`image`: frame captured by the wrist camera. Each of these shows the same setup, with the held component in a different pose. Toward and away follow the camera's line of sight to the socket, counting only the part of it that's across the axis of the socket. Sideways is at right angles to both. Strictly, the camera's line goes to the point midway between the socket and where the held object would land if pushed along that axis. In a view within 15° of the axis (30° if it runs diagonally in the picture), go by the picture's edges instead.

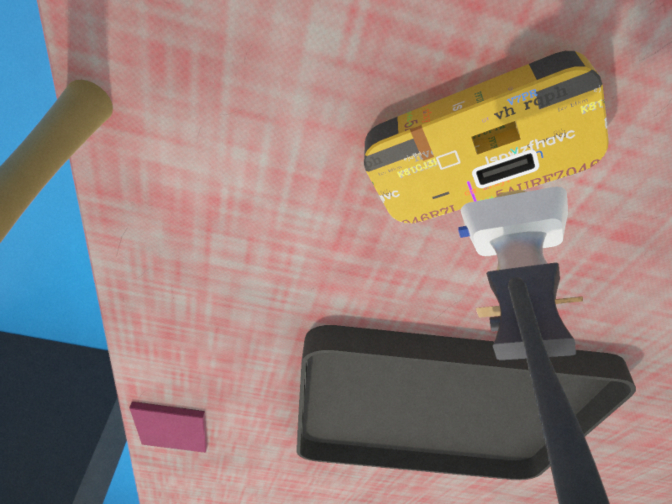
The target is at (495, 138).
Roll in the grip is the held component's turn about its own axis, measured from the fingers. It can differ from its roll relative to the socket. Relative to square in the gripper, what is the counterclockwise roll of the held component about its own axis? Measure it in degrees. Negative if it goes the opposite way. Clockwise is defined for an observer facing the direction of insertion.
1

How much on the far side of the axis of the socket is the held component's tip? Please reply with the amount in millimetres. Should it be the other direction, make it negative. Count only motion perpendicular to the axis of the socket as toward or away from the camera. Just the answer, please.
4

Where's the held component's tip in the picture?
(510, 193)

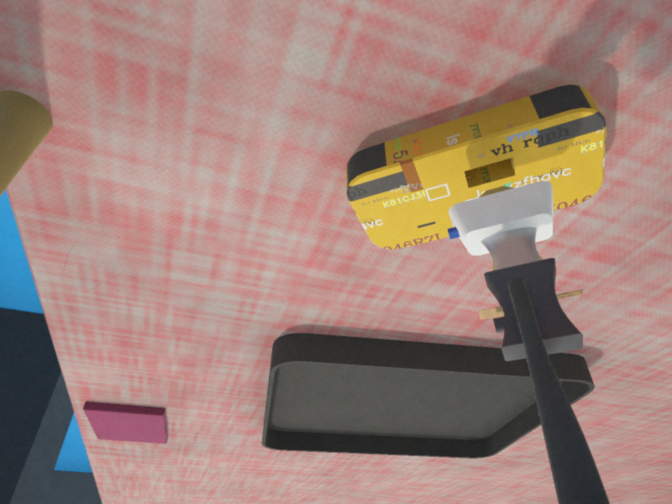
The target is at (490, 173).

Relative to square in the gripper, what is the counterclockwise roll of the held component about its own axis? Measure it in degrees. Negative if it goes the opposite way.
0

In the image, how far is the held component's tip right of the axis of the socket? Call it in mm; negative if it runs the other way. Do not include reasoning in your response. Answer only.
0

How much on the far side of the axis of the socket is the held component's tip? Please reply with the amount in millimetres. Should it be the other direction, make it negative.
0

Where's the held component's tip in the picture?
(495, 190)

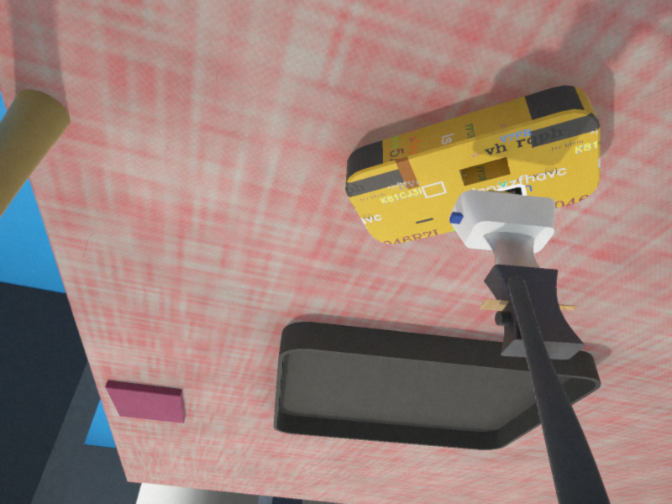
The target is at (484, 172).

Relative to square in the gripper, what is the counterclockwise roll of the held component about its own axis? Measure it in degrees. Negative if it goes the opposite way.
-30

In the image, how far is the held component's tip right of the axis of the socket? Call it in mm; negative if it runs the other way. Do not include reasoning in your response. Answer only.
2

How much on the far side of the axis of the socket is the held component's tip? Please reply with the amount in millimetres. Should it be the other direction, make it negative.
0

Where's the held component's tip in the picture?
(495, 193)

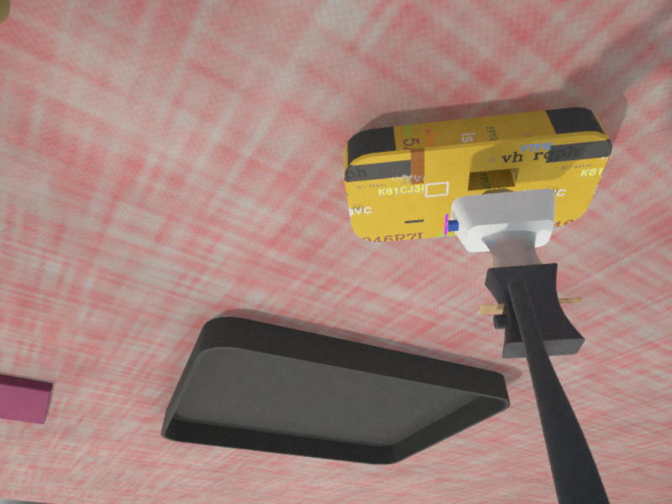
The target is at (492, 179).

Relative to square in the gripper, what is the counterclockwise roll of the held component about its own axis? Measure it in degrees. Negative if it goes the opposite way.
-15

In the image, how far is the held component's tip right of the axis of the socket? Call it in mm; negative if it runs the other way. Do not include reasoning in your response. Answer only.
0

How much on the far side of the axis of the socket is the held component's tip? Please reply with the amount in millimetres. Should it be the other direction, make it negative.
1

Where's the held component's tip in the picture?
(495, 191)

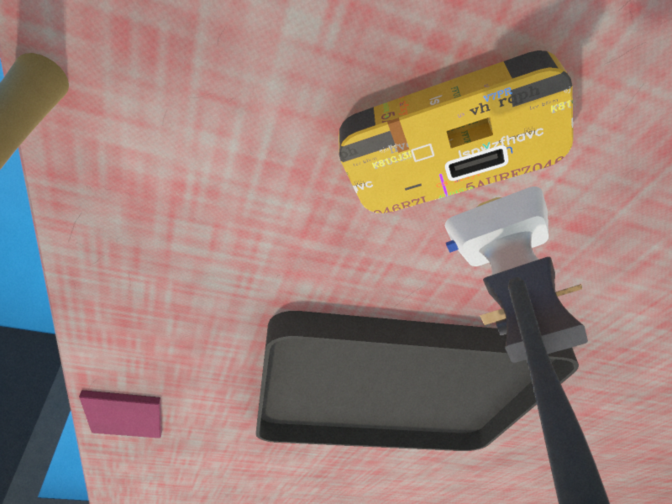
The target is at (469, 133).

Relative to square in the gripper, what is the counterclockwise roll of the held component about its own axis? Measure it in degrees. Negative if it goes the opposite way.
5

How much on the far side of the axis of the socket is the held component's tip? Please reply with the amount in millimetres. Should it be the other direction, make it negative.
6

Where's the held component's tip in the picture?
(489, 203)

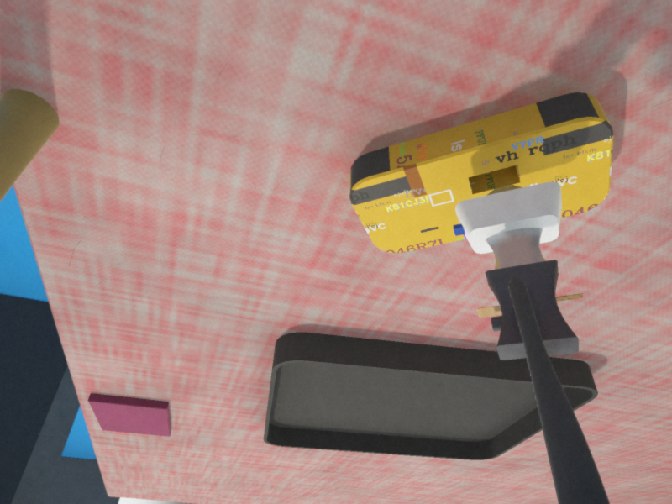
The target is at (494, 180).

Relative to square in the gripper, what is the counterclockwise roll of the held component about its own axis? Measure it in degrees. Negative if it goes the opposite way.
0

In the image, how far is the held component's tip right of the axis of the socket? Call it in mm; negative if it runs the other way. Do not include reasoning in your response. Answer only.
2

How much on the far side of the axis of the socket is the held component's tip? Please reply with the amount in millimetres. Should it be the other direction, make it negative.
0

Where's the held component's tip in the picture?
(503, 189)
